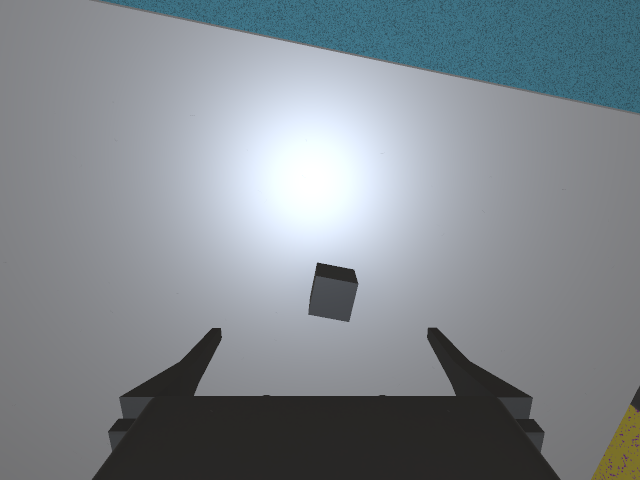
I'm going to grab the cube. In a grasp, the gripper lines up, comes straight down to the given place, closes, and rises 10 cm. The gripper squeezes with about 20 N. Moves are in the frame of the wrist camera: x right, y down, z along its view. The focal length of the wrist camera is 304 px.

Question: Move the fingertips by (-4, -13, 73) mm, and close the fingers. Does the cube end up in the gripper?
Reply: No.
